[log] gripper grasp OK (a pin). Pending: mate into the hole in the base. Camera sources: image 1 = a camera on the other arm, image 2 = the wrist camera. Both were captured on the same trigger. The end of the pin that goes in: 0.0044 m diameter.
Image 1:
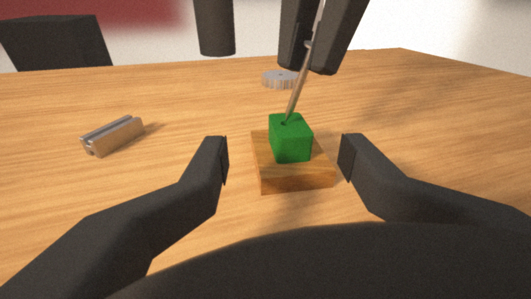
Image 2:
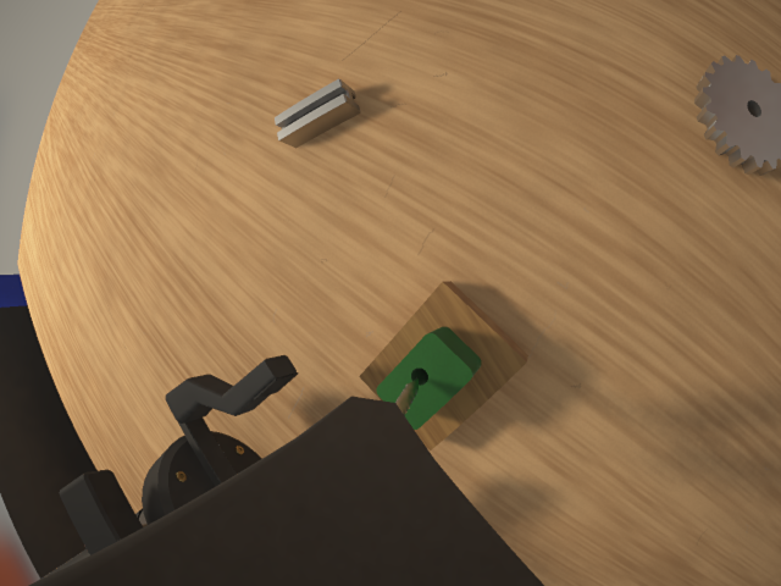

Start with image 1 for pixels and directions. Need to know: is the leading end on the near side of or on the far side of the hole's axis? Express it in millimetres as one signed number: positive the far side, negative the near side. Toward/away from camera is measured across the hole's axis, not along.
-0.2
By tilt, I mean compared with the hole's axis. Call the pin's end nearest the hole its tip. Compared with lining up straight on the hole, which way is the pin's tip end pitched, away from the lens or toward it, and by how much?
Away from the lens, 7.2°
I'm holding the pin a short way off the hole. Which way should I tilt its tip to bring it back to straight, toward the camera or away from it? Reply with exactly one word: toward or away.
toward
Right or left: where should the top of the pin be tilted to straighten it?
left
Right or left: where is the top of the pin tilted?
right
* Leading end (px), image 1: (286, 120)
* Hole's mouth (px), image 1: (285, 123)
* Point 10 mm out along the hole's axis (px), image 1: (286, 107)
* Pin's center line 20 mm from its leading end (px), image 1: (297, 90)
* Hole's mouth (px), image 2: (419, 376)
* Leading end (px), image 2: (417, 378)
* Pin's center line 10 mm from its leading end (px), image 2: (408, 395)
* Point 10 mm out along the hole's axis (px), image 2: (408, 384)
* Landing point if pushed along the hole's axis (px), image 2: (419, 377)
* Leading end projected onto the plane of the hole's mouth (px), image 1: (285, 123)
